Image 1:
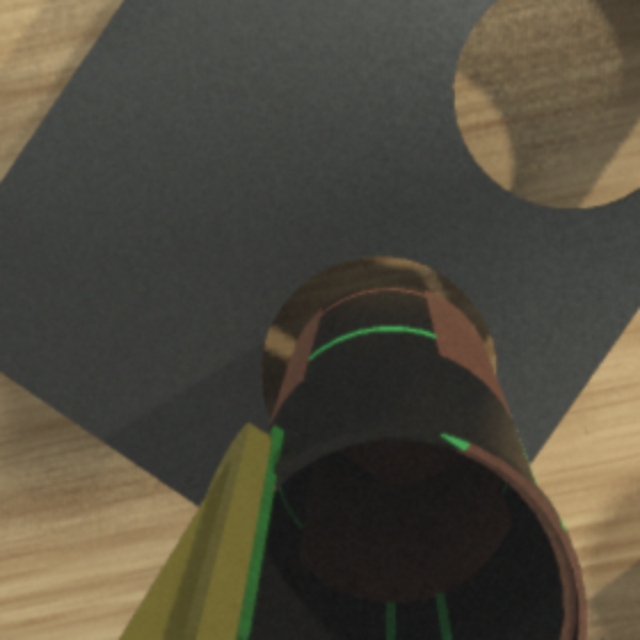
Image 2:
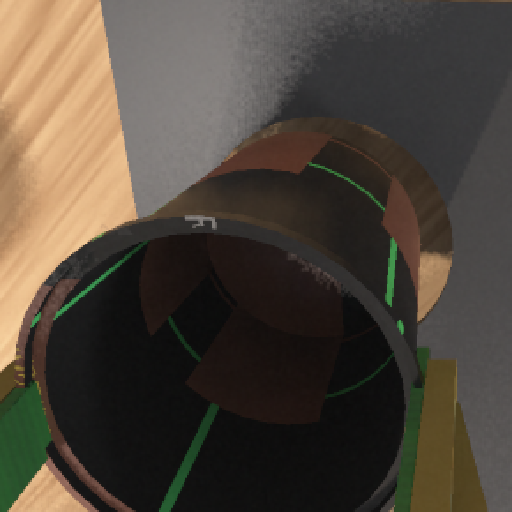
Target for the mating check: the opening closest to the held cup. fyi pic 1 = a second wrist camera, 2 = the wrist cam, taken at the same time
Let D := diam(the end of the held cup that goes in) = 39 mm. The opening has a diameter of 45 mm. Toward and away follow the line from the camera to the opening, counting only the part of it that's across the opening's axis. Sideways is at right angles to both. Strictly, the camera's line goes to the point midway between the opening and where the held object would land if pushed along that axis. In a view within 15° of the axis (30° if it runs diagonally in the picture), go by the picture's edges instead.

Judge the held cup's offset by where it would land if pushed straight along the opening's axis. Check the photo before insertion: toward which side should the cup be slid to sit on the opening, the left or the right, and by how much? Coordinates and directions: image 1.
The left, 2 mm

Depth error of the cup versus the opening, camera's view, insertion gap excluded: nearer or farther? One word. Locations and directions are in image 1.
farther
